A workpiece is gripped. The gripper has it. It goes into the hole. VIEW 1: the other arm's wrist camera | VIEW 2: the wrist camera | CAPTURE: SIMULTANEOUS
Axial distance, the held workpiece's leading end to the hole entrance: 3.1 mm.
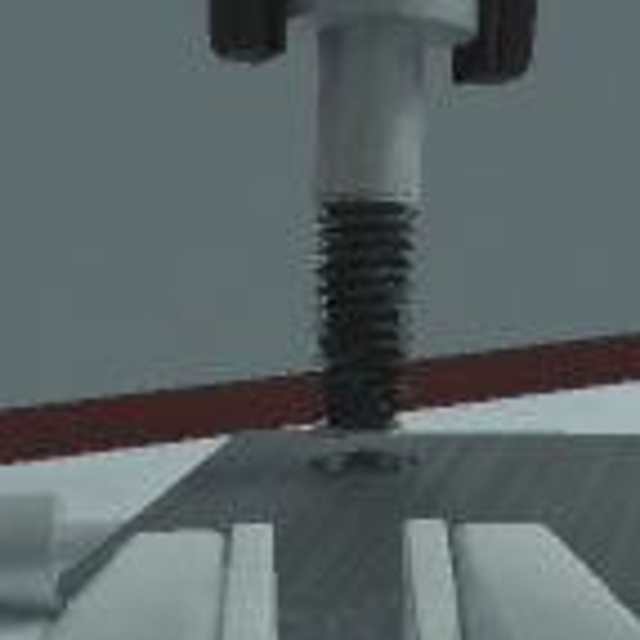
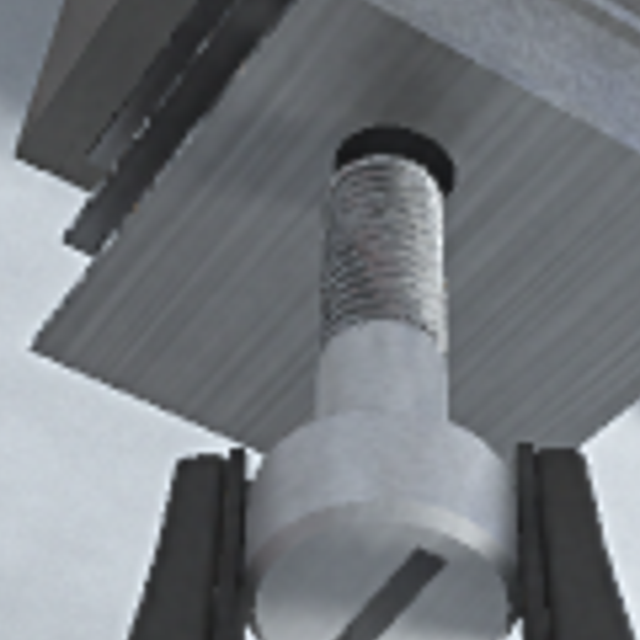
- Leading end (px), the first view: (359, 438)
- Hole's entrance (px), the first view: (363, 462)
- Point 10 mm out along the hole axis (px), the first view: (360, 373)
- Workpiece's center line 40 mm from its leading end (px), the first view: (370, 68)
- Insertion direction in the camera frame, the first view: [0.03, 0.95, 0.30]
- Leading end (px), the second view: (383, 201)
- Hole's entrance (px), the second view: (394, 170)
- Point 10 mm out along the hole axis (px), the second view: (382, 244)
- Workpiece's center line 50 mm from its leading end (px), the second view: (382, 562)
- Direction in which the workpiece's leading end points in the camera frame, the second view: [-0.03, -0.69, 0.72]
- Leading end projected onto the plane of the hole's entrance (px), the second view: (387, 179)
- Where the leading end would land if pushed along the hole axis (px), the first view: (360, 465)

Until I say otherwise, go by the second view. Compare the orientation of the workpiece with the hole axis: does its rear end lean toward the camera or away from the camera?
Toward

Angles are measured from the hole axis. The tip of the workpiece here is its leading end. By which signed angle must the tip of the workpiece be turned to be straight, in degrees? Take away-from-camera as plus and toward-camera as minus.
-11°

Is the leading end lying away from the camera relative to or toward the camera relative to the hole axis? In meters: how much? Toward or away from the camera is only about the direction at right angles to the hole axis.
Away, 0.0014 m

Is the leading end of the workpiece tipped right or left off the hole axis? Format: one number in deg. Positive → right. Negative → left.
-6

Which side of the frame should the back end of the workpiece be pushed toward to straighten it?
Left

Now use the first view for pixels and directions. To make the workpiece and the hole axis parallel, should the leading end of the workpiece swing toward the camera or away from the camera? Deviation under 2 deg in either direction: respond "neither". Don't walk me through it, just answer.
Away

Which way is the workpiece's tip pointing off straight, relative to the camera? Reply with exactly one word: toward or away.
toward
